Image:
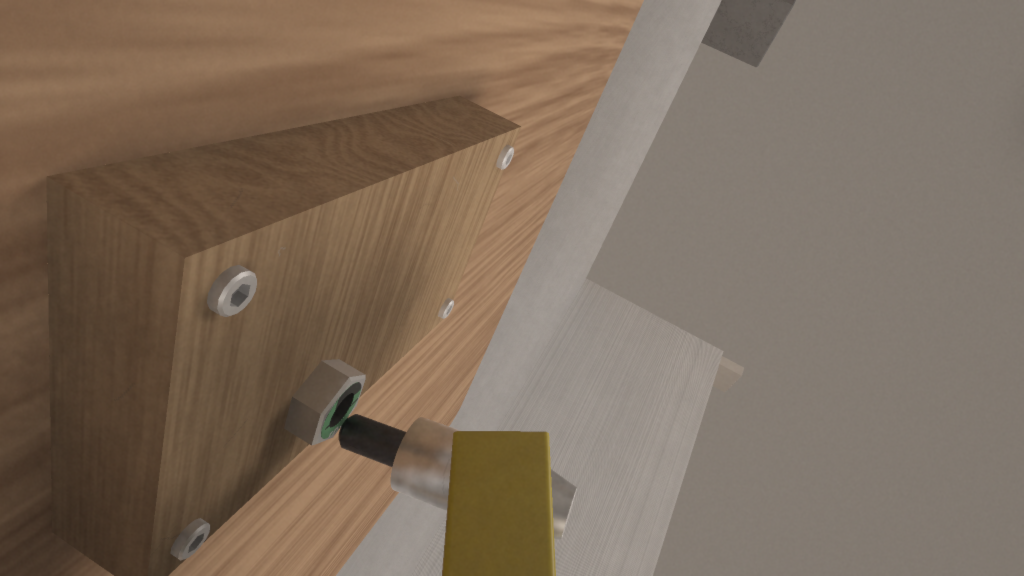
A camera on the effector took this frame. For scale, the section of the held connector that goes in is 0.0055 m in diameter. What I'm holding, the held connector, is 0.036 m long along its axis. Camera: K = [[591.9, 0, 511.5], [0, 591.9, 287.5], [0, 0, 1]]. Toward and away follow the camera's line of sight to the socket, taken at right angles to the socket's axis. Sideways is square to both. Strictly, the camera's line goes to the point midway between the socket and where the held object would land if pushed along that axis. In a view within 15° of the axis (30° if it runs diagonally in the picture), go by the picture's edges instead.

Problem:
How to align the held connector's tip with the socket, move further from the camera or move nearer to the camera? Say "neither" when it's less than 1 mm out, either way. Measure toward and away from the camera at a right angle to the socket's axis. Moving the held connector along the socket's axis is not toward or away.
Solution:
nearer

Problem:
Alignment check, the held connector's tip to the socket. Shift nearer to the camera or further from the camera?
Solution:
nearer

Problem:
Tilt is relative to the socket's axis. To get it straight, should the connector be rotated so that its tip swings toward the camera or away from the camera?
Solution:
Toward the camera

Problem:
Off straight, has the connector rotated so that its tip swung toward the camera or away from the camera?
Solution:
Away from the camera

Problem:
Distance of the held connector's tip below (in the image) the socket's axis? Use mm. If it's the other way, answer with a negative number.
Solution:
2.1

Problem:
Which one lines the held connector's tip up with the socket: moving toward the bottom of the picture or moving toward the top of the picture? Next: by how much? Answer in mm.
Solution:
2.1 mm up

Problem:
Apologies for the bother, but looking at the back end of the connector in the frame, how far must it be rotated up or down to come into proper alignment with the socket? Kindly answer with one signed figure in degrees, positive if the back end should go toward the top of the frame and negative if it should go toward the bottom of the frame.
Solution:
-10°

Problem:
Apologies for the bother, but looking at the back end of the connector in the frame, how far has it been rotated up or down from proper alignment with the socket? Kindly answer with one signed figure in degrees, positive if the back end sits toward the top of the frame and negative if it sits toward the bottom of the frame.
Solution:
+10°

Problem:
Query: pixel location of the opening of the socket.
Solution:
(341, 410)

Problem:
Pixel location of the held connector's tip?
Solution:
(345, 429)

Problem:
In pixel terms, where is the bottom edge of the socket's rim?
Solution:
(330, 427)

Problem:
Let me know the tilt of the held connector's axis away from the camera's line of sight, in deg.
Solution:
67

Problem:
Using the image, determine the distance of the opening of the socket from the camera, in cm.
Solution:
9.2 cm

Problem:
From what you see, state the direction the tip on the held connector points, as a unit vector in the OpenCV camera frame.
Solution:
[-0.94, -0.27, 0.22]

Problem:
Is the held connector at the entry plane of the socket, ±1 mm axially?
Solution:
yes

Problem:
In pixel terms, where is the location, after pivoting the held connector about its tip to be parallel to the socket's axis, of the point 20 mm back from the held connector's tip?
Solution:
(456, 496)

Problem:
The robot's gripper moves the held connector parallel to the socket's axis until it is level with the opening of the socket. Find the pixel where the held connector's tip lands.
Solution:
(342, 427)
